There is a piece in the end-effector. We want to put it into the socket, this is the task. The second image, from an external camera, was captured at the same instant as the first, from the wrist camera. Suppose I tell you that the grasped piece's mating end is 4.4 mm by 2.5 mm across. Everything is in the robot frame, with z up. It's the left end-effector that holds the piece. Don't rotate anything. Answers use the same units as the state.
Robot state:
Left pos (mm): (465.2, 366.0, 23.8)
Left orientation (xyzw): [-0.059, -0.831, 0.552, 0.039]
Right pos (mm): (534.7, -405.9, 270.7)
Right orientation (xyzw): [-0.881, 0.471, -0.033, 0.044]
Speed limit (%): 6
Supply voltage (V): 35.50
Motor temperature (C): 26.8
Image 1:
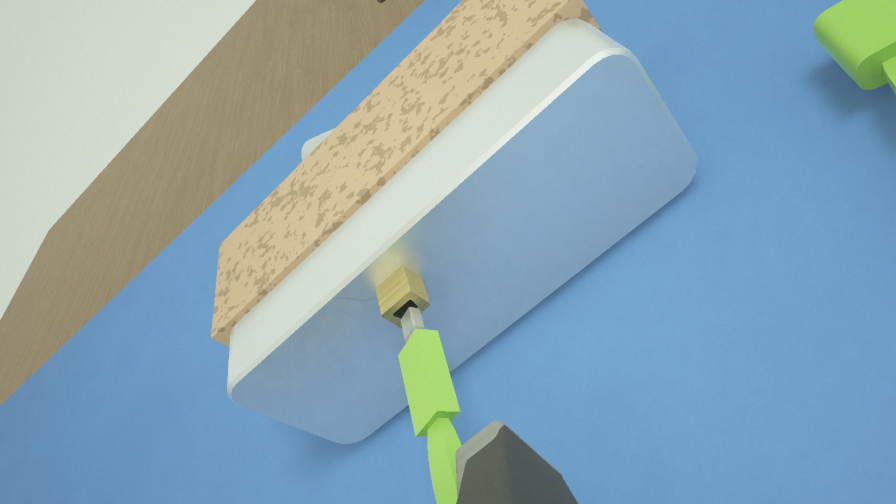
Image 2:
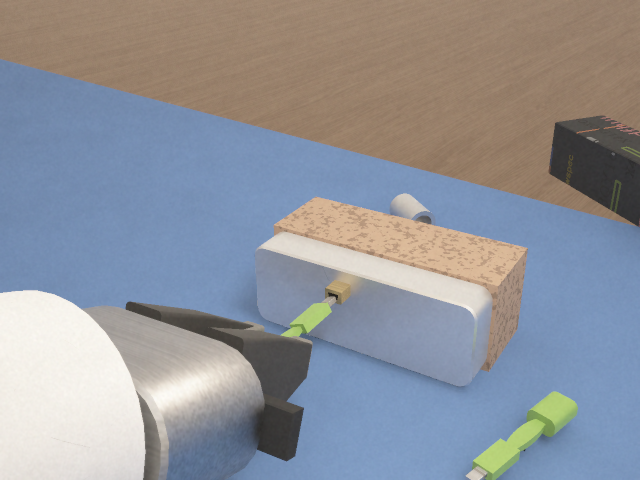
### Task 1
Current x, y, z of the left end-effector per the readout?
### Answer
(465.2, 366.0, 23.8)
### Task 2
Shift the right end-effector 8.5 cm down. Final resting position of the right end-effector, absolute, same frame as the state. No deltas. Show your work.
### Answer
Now at (534.7, -405.9, 270.7)
Move by (0.0, 0.0, -85.0)
x: 534.7 + 0.0 = 534.7
y: -405.9 + 0.0 = -405.9
z: 270.7 - 85.0 = 185.7
Final answer: (534.7, -405.9, 185.7)
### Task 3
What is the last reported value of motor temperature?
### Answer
26.8 C
